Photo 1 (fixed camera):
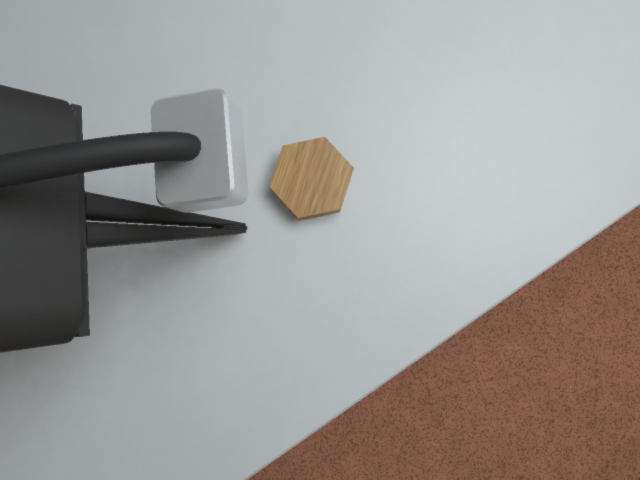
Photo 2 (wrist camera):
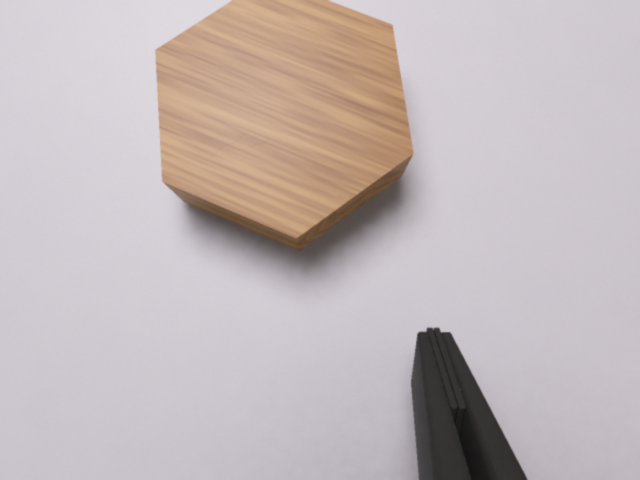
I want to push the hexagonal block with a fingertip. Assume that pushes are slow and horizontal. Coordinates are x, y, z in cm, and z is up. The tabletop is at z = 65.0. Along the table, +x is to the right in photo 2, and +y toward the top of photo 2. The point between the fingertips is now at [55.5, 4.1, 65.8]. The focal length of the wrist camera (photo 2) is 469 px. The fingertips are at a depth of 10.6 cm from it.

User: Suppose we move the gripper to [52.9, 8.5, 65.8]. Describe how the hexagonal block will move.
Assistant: It slides along with almost no turn.
